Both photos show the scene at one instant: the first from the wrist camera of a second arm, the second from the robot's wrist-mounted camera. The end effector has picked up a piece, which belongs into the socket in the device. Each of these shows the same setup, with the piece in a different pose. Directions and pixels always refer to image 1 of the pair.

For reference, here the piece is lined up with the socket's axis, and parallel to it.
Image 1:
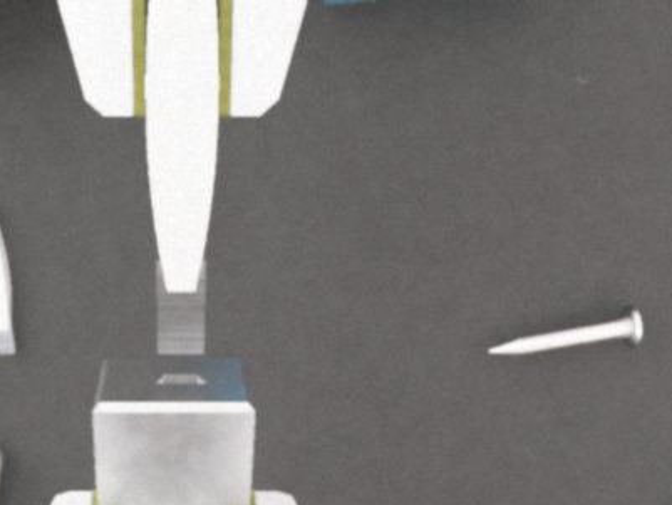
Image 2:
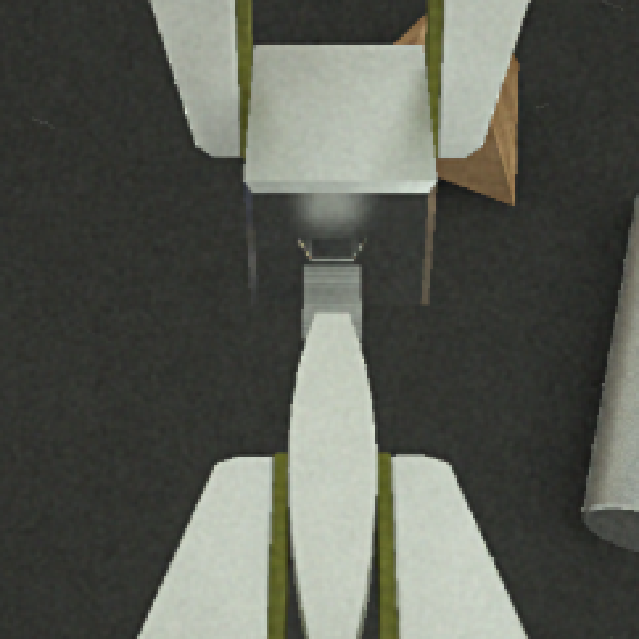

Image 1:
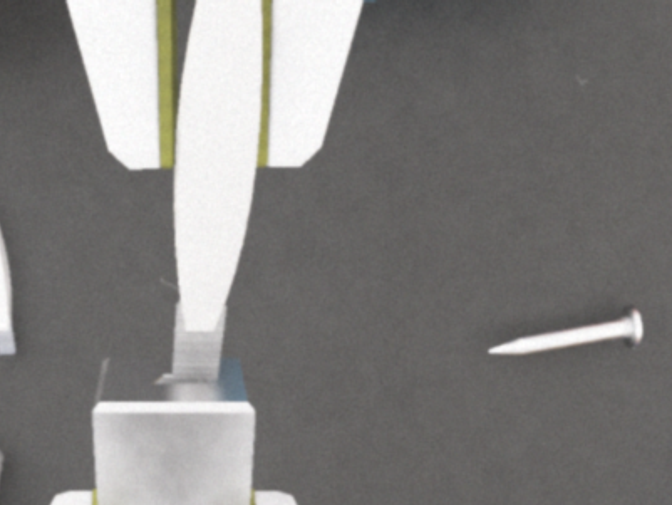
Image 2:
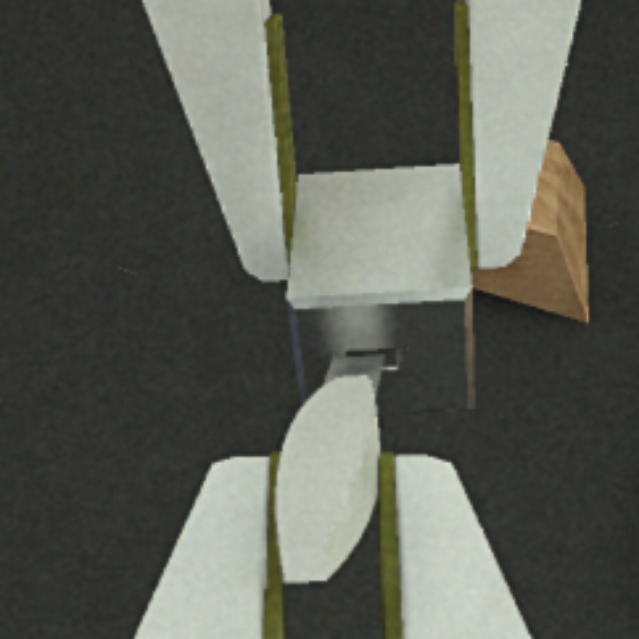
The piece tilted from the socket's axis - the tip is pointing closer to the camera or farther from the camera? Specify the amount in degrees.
farther, 19°

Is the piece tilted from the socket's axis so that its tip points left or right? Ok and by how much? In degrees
left, 3°

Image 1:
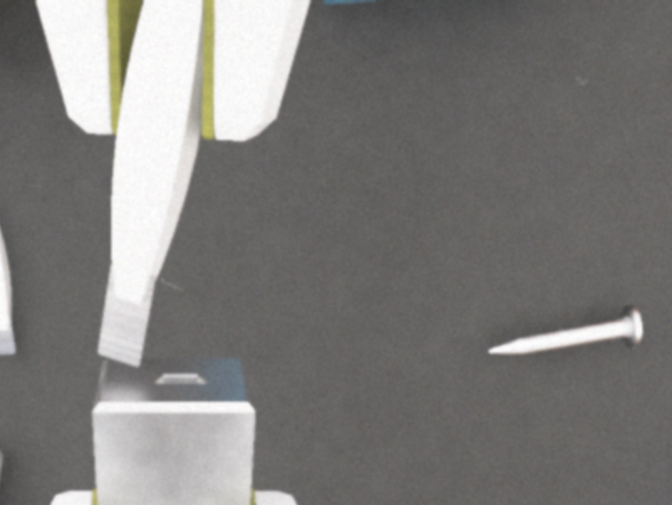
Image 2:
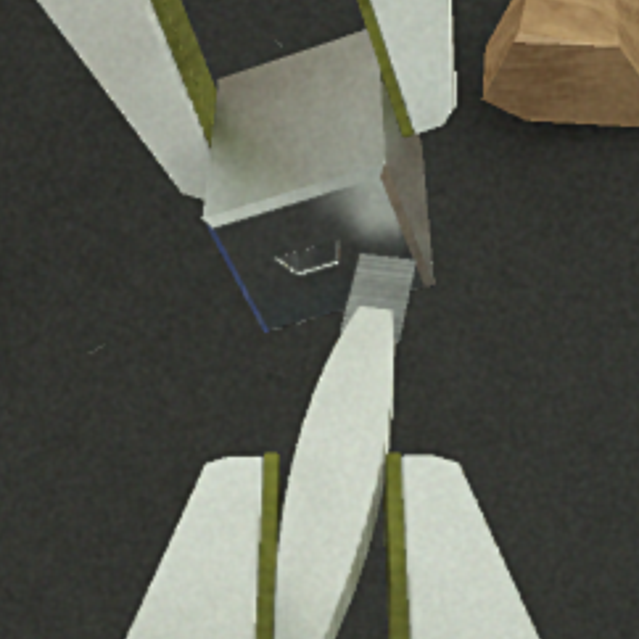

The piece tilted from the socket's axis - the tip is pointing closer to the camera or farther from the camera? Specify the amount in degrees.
farther, 1°

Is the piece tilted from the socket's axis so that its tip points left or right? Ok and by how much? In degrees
left, 11°

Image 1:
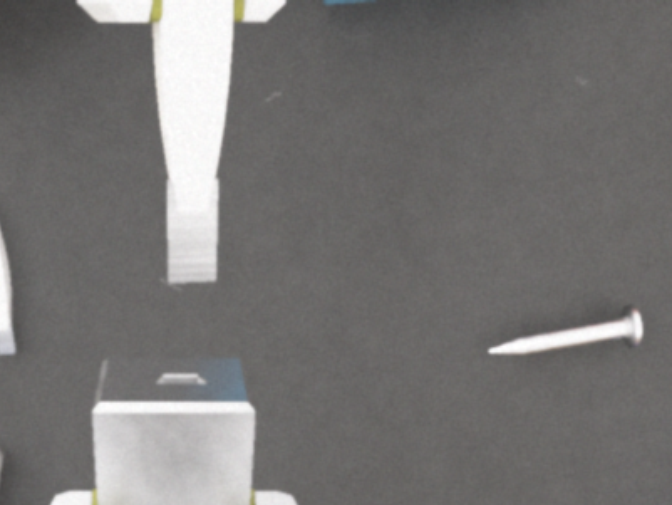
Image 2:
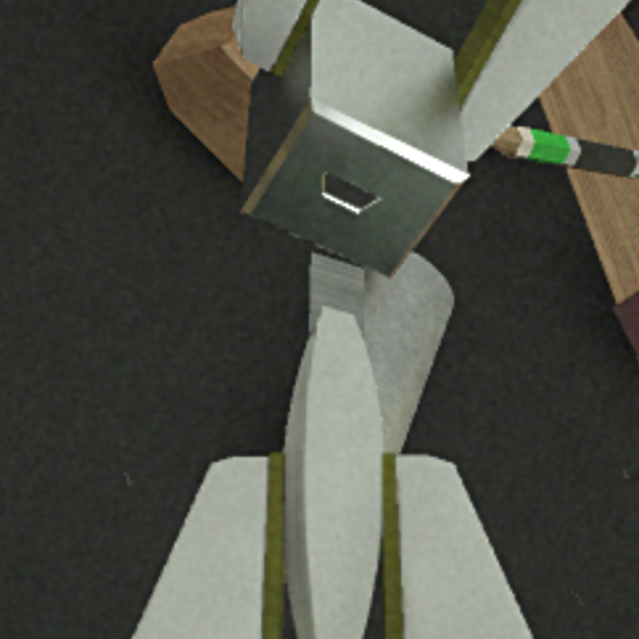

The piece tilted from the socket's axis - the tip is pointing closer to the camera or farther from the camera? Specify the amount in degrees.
closer, 2°

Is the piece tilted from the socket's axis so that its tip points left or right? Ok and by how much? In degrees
0°
